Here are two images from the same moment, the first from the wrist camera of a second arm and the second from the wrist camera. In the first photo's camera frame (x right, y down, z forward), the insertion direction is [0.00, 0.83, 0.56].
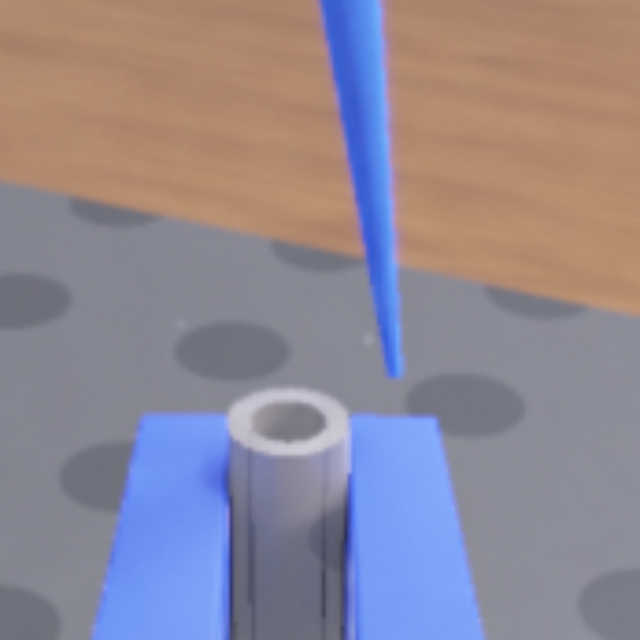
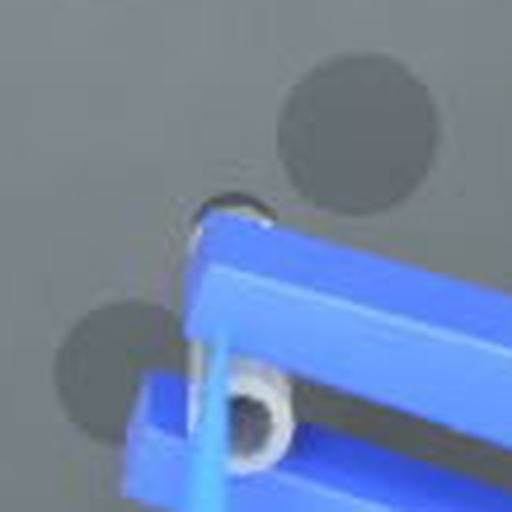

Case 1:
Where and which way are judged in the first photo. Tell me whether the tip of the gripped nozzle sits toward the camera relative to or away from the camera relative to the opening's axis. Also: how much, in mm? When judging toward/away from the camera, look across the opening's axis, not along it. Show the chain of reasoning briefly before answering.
The first photo: tip at x=394, y=374, opening at x=288, y=421
The second photo: tip at x=221, y=330, opening at x=240, y=426
Let g be the gap along the axis, d the offset away from the first photo's camera, and s the offset to the right in the first photo
s ≈ 8.7 mm
In the first photo it looks 4.0 mm out along the axis: 0.84 g + 0.54 d - 0.02 s = 4.0
In the second photo it looks -1.5 mm across the axis (right is positive): -0.91 d + 0.41 s = -1.5
Solving: g = 1.4 mm, d = 5.6 mm
Answer: away, 5.6 mm
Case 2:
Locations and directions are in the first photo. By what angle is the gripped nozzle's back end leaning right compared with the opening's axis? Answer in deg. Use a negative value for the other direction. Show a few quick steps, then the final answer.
Tip at x=394, y=374
20 mm back along its center line: x=368, y=156
If it were straight, that would be at x=402, y=155
The difference has a component of 33.9 px left
At about 12.78 px/mm, that's 33.9 / 12.78 = 2.7 mm
Its back end leans asin(2.7 / 20) = 8° that way, so its tip points right
Answer: -8
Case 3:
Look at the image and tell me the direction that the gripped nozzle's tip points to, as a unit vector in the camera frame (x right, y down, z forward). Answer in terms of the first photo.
[0.13, 0.83, 0.55]
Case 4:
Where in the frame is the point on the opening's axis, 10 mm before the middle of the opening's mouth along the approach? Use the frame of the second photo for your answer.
x=242, y=468
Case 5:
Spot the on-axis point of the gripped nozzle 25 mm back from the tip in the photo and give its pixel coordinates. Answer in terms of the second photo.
x=207, y=468
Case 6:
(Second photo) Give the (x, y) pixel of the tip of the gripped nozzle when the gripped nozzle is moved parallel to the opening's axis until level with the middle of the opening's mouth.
x=221, y=325
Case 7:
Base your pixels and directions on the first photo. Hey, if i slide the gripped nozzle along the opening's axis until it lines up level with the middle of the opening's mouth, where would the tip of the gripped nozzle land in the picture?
x=393, y=388
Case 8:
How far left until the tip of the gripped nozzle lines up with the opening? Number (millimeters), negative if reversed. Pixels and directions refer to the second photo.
-1.6
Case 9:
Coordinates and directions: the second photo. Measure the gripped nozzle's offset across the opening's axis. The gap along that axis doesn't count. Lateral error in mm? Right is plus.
-1.6 mm
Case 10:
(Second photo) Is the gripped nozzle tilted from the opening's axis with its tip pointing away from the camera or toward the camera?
toward
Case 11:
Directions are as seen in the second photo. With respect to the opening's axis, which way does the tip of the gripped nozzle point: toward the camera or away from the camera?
toward
